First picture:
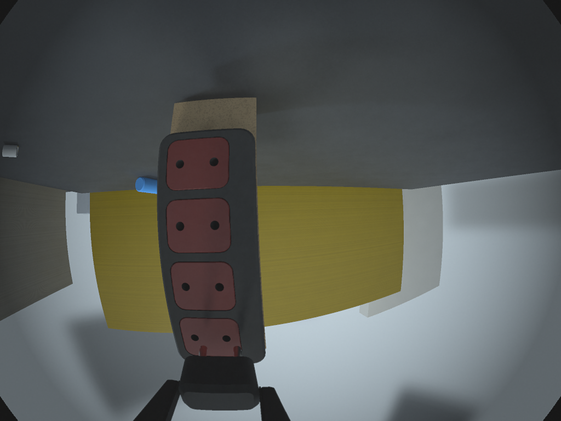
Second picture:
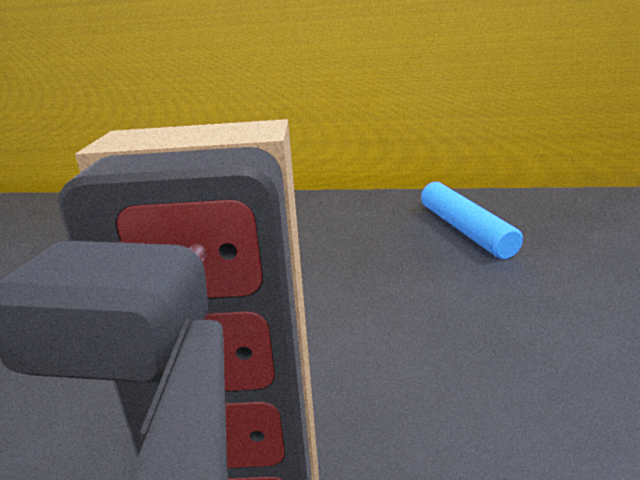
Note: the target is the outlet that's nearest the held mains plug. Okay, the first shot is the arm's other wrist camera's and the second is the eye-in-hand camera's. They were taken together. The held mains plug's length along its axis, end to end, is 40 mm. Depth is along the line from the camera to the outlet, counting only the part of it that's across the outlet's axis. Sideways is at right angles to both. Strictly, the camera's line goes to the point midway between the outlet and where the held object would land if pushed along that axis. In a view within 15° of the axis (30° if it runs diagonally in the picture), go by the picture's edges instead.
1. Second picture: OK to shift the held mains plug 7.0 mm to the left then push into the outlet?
Not yet. That move goes the wrong way. Tilt the held mains plug's tail end 6° to the right, pivoting on its leading end. Roll it 4° anticlockwise, as seen from its tail end. Move the held mains plug 7.0 mm to the right. Then push it straight in.
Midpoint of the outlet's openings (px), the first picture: [210, 338]
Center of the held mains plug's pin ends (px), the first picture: [220, 348]
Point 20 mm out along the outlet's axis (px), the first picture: [204, 358]
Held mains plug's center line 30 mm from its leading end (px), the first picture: [219, 386]
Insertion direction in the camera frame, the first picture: [-0.13, 0.02, 0.99]
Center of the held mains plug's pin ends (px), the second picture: [160, 250]
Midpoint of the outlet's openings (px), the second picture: [191, 253]
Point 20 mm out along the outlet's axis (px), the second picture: [171, 295]
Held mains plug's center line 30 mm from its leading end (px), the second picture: [100, 313]
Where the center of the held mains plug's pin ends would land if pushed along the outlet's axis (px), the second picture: [165, 241]
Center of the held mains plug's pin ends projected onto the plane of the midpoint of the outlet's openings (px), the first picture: [221, 343]
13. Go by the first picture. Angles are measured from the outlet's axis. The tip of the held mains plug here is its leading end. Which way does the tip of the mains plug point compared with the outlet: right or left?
Left
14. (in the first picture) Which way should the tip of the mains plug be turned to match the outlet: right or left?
Right
